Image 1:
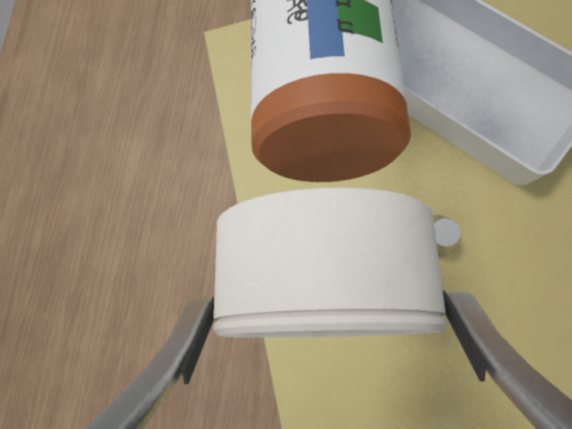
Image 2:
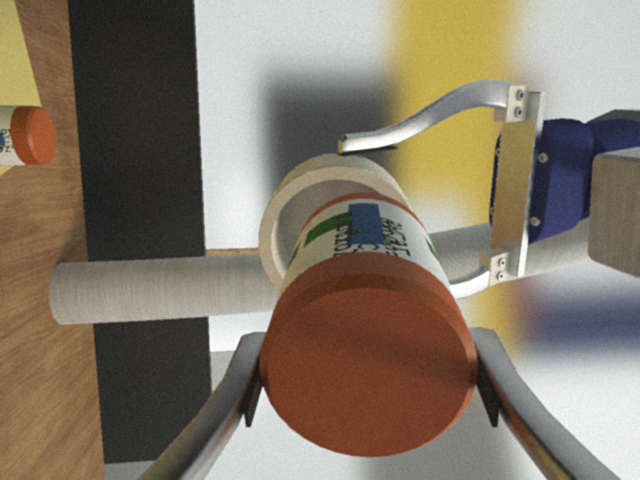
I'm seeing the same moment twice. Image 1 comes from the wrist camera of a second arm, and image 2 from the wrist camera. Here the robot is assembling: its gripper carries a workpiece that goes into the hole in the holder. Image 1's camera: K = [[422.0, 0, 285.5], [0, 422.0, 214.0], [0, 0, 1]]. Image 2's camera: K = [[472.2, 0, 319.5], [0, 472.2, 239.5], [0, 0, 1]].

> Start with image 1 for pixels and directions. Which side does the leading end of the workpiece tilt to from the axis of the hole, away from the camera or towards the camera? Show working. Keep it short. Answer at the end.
Leading end at (330, 153)
50 mm back along its center line: (320, 12)
If it were straight, that would be at (322, 8)
The difference has a component of 3.9 px away from the camera
At about 2.41 px/mm, that's 3.9 / 2.41 = 1.6 mm
Its back end leans asin(1.6 / 50) = 2° that way, so its leading end points towards the camera
Answer: Towards
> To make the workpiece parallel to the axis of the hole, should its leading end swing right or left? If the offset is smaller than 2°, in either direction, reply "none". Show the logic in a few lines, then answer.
Leading end at (330, 153)
50 mm back along its center line: (320, 12)
If it were straight, that would be at (322, 8)
The difference has a component of 2.7 px left
At about 3.2 px/mm, that's 2.7 / 3.2 = 0.8 mm
Its back end leans asin(0.8 / 50) = 1° that way, so its leading end points right
Answer: none
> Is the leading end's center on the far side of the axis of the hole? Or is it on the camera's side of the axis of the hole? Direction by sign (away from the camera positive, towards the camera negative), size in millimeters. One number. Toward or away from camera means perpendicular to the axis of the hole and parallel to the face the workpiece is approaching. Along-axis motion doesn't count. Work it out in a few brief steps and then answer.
Image 1: leading end at (330, 153), hole at (322, 224)
Image 2: leading end at (362, 255), hole at (338, 245)
Let g be the gap along the axis, d the offset away from image 1's camera, and s the offset to the right in image 1
s ≈ 3.1 mm
In image 1 it looks 19.7 mm out along the axis: 0.96 g - 0.28 d = 19.7
In image 2 it looks 8.0 mm across the axis (right is positive): -1.0 d = 8.0
Solving: g = 18.2 mm, d = -8.0 mm
Answer: -8.0
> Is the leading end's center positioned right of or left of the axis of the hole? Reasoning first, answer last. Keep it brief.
Leading end at (330, 153), hole at (322, 224)
Gap along the axis ≈ 18.1 mm
Pushed straight in, it lands at (333, 215)
Its miss has a component of 11.2 px right
Scale that way ≈ 3.67 px/mm
Offset = 11.2 / 3.67 = 3.1 mm
Answer: Right
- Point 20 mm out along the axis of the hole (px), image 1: (320, 160)
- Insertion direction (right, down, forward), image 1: [0.02, 0.95, -0.30]
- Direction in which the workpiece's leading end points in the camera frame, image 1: [0.03, 0.94, -0.33]
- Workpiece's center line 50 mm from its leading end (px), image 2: (365, 337)
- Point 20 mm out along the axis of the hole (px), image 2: (338, 266)
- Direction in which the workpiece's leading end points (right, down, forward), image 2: [0.07, -0.34, 0.94]
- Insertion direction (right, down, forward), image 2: [0.04, -0.33, 0.94]
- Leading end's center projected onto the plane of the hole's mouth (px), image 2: (360, 237)
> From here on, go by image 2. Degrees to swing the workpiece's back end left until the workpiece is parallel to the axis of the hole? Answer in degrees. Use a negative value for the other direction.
-2
